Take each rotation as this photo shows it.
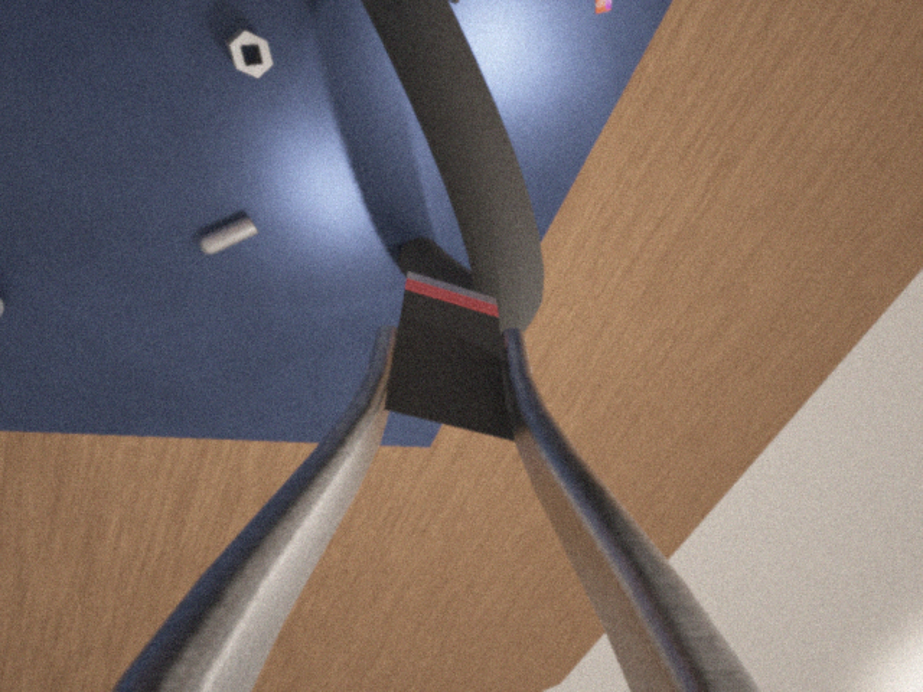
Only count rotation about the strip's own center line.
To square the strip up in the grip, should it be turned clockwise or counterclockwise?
Counterclockwise

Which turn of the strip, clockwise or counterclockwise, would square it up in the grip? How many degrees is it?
18° counterclockwise
